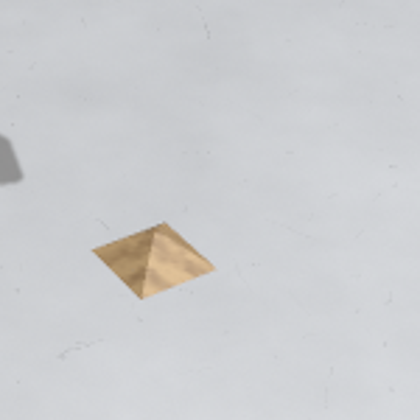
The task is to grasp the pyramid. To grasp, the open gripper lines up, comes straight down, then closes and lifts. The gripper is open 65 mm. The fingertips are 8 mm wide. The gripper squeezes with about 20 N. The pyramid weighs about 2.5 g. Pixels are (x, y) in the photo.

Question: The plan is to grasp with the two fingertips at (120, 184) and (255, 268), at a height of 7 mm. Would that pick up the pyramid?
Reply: No.
